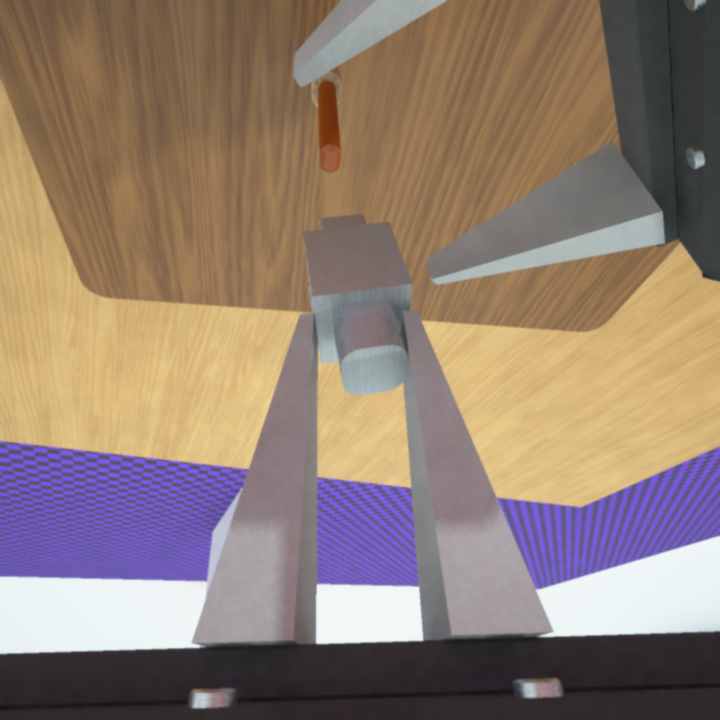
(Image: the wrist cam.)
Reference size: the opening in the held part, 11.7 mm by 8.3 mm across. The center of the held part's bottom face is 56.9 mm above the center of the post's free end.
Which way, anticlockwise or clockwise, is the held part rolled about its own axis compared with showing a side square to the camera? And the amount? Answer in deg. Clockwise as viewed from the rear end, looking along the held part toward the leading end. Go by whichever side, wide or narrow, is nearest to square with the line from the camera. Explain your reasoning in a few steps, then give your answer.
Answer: Across its leading end, its midline runs from x=320, y=242 to x=364, y=237
Square to the camera, that would run from x=321, y=245 to x=363, y=234
So it's rolled about 9° clockwise
Final answer: 9° clockwise

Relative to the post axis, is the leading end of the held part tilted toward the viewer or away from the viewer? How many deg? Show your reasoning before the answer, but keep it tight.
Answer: If it were straight, the held part would be seen about 40° from end-on
It's seen about 36° from end-on
Its rear end leans 40 - 36 = 4° toward the viewer, so its leading end points away from the viewer
Final answer: 4° away

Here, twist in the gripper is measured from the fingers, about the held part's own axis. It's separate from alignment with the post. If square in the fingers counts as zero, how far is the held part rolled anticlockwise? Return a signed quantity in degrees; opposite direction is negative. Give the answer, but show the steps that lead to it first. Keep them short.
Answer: Across its leading end, its midline runs from x=320, y=242 to x=364, y=237
Square in the fingers, that would run from x=320, y=242 to x=364, y=237
So it's rolled about 0°
Final answer: 0

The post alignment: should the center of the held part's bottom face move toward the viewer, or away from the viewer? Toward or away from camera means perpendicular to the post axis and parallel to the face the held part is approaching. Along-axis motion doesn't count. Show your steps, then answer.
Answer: Leading end at x=342, y=240, post at x=330, y=161
Gap along the axis ≈ 56.9 mm
Pushed straight on, it lands at x=334, y=129
Its miss has a component of 31.2 px toward the viewer
Scale that way ≈ 2.76 px/mm
Offset = 31.2 / 2.76 = 11.3 mm
Final answer: away

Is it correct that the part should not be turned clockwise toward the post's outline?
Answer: No

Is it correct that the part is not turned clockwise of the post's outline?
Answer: Yes

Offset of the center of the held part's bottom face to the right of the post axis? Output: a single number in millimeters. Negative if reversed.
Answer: +2.1

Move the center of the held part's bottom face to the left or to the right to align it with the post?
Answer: left
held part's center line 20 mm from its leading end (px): x=354, y=289
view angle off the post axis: 31°
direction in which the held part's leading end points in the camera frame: [-0.16, -0.74, 0.65]
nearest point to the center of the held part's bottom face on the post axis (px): x=336, y=272
